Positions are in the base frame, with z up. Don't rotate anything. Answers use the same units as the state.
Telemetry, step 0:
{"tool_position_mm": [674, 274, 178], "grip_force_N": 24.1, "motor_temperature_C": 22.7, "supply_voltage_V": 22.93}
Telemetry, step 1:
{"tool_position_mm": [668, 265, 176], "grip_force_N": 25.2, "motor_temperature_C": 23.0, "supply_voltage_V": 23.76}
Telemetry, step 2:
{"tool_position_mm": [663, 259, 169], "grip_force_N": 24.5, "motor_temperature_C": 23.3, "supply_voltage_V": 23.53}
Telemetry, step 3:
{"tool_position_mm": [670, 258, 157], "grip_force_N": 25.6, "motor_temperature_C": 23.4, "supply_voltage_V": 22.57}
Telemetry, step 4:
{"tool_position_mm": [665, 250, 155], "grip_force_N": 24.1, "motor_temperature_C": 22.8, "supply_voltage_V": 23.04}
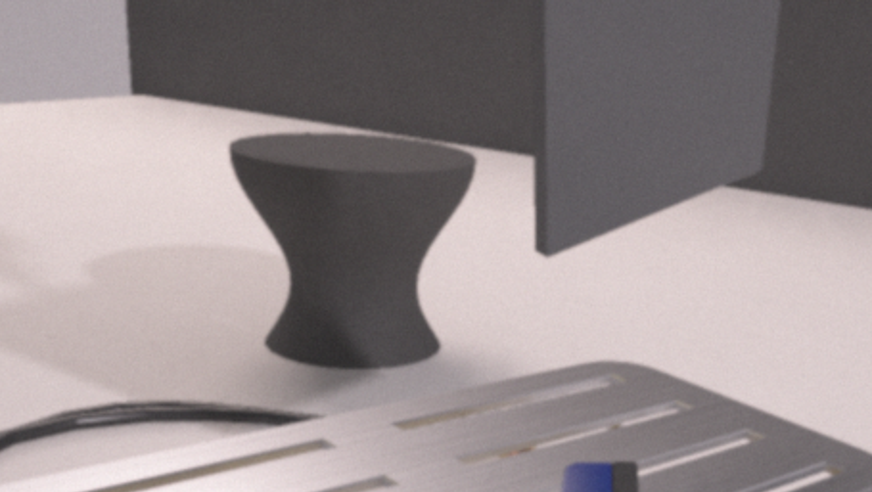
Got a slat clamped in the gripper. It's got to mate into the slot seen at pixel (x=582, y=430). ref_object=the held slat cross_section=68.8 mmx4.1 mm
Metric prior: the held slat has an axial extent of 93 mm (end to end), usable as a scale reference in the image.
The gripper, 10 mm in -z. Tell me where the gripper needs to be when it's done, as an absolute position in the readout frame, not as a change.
[665, 250, 145]
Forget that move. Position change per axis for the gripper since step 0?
[-9, -24, -23]
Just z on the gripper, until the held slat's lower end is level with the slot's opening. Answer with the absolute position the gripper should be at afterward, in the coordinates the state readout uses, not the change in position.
[665, 250, 105]
